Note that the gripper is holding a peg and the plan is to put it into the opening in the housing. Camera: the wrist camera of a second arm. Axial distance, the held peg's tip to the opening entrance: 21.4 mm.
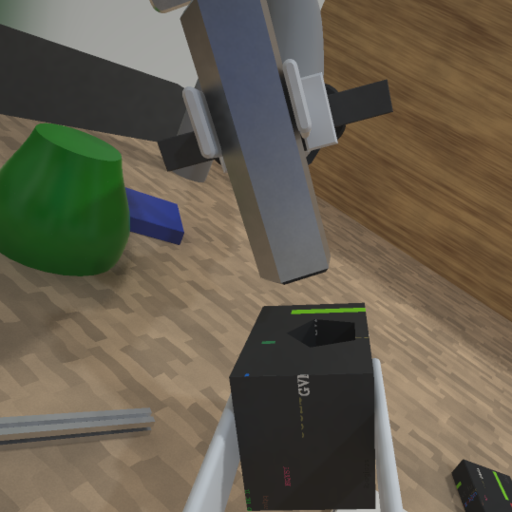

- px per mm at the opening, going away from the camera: 1.2
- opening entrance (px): (324, 331)
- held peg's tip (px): (299, 272)
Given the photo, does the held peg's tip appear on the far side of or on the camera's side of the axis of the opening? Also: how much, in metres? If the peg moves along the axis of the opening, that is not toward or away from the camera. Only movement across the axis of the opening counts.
camera's side, 0.0020 m
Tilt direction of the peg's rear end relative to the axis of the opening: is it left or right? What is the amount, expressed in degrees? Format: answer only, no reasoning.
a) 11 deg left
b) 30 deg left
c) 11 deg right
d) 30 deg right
a
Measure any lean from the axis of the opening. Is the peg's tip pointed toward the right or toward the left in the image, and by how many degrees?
Toward the right, 11°
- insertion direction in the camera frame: [0.05, 0.94, 0.35]
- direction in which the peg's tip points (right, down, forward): [0.24, 0.91, 0.34]
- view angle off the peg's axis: 76 deg
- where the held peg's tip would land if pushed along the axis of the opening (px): (303, 335)
